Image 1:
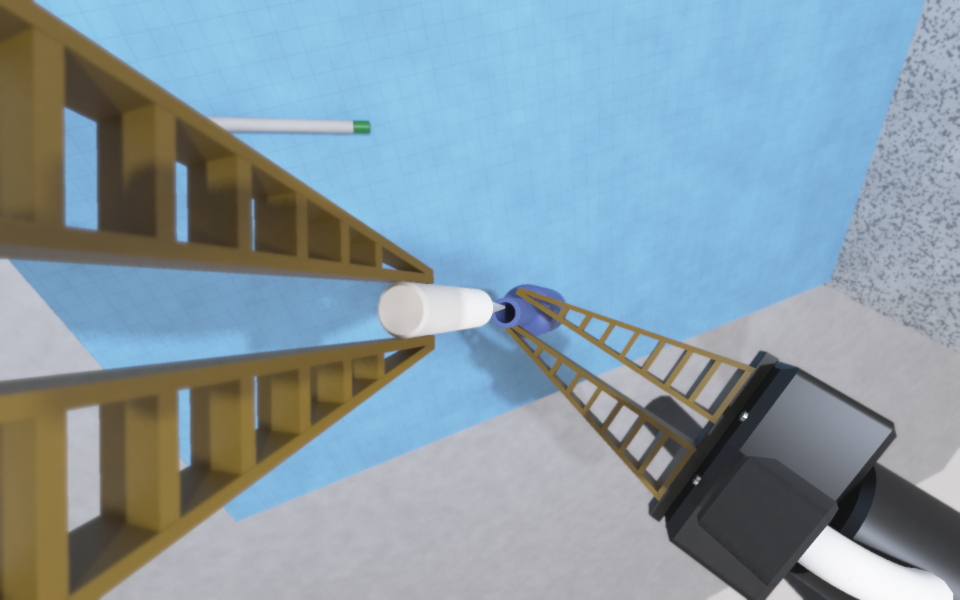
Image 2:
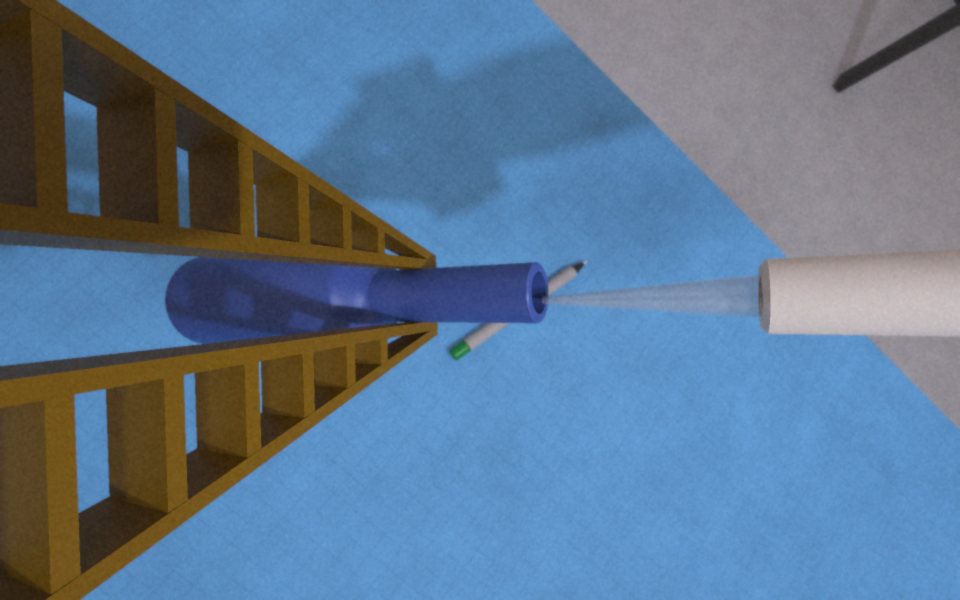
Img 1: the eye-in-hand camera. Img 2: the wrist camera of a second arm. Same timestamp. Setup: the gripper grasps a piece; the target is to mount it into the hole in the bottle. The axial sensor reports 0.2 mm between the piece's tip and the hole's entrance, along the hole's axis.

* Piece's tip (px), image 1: (503, 307)
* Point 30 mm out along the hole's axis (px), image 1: (487, 314)
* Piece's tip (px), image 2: (542, 300)
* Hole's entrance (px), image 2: (539, 292)
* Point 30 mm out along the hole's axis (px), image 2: (682, 289)
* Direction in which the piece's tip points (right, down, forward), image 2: [-0.89, 0.02, 0.46]
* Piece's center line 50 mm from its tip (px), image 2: (803, 295)
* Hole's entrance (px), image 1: (505, 312)
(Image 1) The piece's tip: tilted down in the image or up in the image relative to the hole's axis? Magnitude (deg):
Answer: 0°
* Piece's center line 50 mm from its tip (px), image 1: (469, 308)
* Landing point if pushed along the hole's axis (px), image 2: (542, 300)
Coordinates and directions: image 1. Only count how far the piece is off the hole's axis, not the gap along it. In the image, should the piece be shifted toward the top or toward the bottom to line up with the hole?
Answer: Toward the bottom
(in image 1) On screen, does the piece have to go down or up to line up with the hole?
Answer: Down
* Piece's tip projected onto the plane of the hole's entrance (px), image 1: (503, 307)
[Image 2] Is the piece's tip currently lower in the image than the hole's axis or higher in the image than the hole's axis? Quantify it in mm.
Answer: Lower, 1.7 mm
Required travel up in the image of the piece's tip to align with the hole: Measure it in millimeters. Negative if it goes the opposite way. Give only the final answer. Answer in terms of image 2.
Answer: 1.7
